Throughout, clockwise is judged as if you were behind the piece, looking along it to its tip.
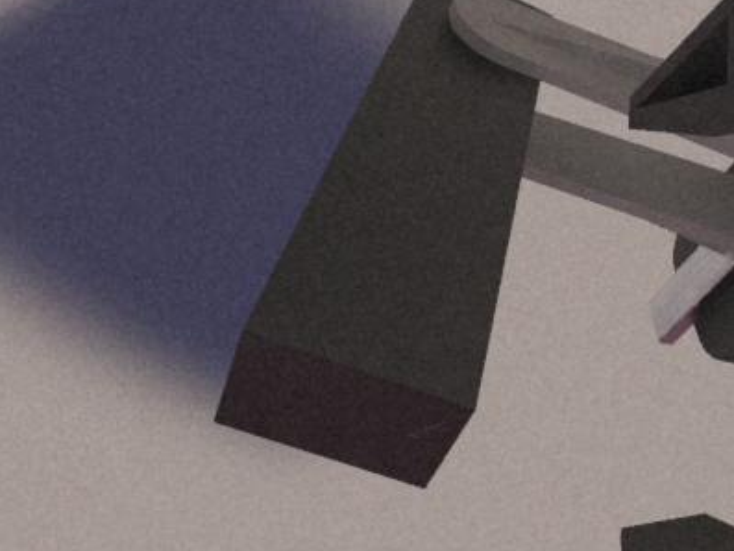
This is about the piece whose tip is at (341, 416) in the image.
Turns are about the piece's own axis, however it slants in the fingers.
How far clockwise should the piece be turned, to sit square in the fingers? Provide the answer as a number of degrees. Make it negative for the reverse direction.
-5
